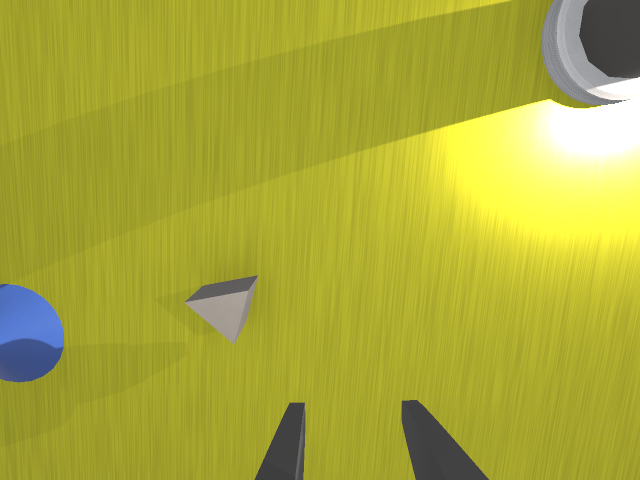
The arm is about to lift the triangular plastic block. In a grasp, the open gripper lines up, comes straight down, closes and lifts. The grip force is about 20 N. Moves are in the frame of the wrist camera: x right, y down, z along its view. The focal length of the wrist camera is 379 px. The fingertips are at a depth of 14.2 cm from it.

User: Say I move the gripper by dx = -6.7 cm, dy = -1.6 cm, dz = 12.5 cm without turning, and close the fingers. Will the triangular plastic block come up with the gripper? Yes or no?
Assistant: No
